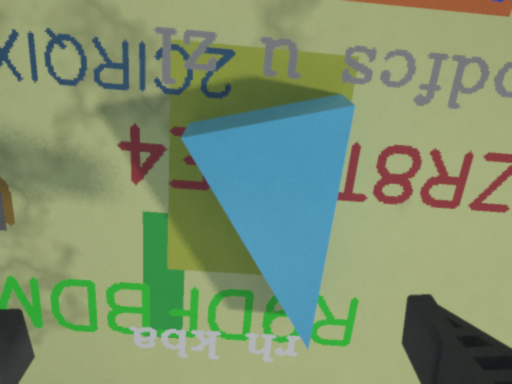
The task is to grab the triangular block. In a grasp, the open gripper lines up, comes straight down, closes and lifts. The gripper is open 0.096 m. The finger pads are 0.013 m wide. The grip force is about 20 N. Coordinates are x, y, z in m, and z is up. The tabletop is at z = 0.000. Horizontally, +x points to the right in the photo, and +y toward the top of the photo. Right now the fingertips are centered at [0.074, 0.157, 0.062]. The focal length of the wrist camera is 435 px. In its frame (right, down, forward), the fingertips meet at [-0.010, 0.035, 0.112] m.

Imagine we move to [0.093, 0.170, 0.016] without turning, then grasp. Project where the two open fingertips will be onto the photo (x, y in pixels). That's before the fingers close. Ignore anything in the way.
[141, 211] and [419, 202]

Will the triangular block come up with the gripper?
Yes.

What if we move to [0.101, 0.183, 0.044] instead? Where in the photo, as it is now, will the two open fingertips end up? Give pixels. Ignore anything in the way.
[144, 210] and [492, 198]

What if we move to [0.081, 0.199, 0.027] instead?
[83, 137] and [406, 127]
